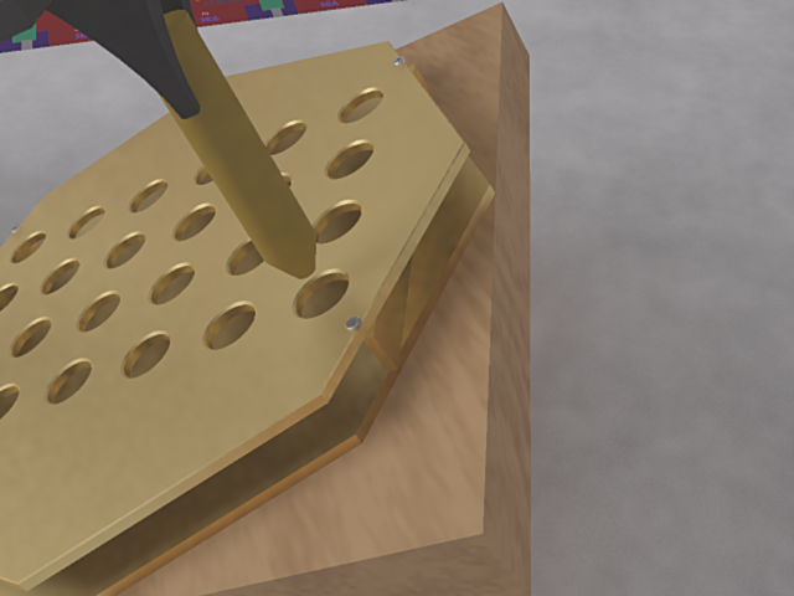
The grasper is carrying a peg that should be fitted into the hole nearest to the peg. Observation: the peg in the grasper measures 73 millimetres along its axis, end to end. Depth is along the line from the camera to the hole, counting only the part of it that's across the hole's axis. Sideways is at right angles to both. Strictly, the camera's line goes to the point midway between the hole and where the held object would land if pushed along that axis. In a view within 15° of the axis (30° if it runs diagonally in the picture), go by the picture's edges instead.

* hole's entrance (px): (320, 293)
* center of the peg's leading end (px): (305, 271)
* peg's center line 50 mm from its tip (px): (208, 113)

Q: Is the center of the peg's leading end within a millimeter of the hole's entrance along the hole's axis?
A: no
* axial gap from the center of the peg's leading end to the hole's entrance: 0.0077 m
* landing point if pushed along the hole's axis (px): (321, 291)
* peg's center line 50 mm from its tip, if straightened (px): (191, 125)

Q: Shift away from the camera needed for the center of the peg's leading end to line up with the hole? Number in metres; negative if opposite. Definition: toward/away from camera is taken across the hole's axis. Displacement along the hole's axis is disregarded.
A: -0.0005

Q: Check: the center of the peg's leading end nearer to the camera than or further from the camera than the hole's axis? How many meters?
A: further, 0.0005 m

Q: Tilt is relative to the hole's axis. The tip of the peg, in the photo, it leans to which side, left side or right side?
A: left

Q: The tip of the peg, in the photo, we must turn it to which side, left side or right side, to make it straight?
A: right
